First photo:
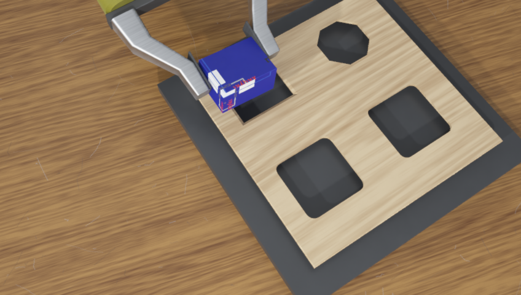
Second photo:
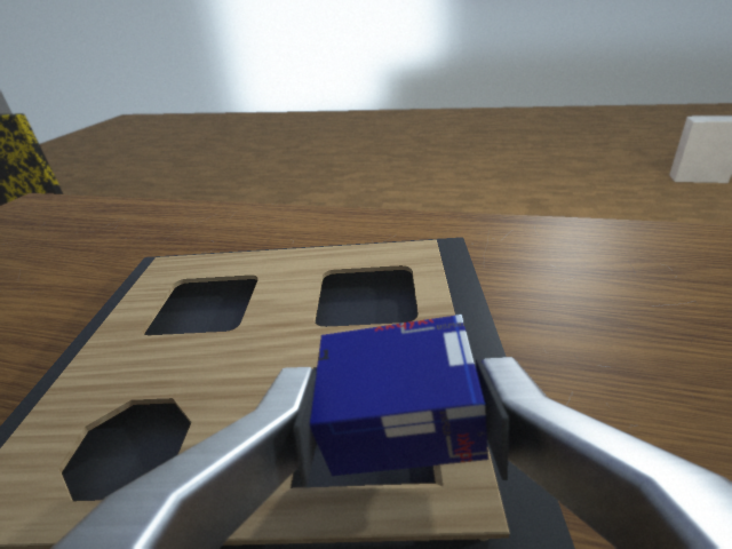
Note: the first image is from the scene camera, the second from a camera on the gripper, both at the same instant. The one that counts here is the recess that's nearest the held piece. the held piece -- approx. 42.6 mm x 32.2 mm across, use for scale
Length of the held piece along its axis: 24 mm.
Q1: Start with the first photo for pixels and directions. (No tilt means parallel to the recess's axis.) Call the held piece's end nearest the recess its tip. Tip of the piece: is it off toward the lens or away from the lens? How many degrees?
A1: Toward the lens, 5.7°
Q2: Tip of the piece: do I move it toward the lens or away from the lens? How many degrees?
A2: Away from the lens, 5.7°
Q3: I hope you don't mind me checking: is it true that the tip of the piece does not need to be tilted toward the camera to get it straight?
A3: Yes
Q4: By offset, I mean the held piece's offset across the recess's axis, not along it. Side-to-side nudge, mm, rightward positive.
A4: 14.9 mm
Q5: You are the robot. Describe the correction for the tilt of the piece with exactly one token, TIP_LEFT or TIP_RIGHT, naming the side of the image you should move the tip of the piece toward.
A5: TIP_RIGHT
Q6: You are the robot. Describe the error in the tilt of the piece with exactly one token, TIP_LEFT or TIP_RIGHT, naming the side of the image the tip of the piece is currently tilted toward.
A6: TIP_LEFT
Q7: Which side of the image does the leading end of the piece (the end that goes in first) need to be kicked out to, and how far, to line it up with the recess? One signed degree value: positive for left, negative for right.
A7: -4.8°
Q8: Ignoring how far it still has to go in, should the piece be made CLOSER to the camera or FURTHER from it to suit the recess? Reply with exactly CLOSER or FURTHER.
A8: FURTHER
